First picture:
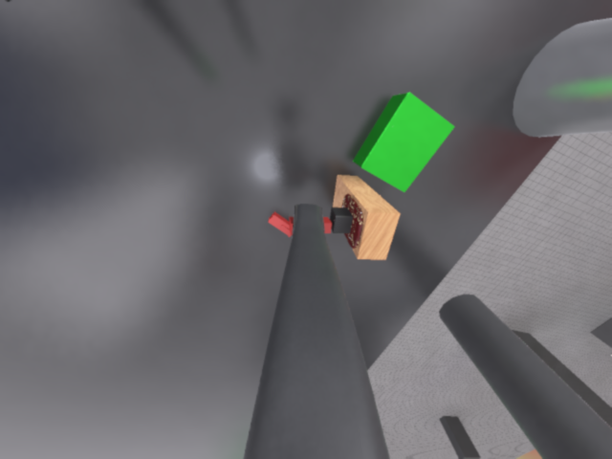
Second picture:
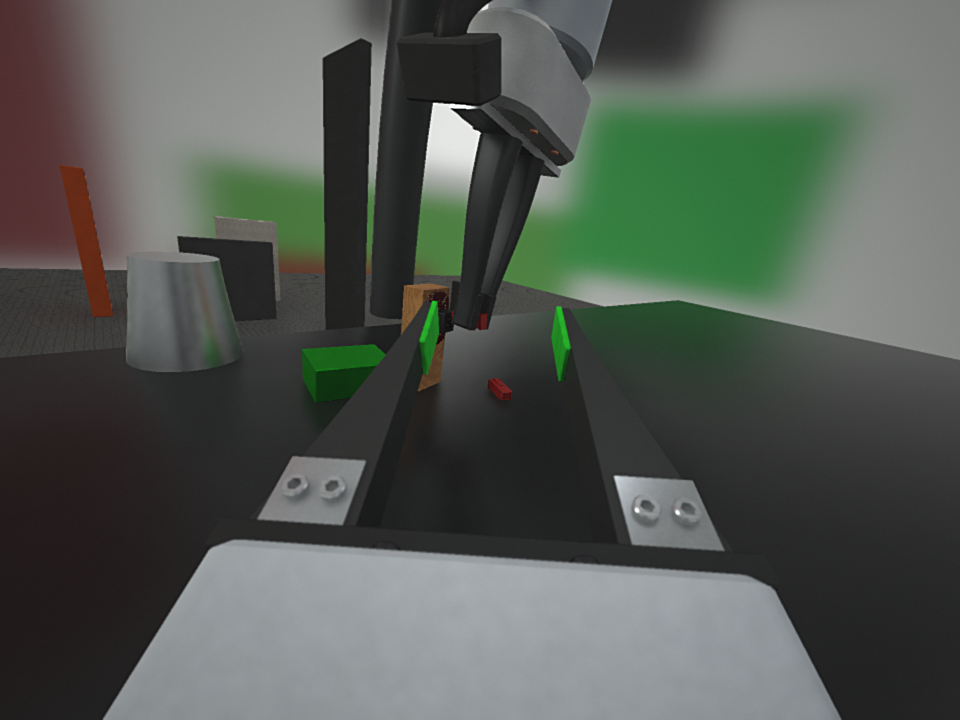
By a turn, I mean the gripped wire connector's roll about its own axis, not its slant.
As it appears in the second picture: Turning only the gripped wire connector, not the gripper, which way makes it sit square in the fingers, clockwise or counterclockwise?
clockwise

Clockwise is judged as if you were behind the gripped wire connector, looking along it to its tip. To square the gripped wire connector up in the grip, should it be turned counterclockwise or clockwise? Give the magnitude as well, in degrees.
clockwise, 9°
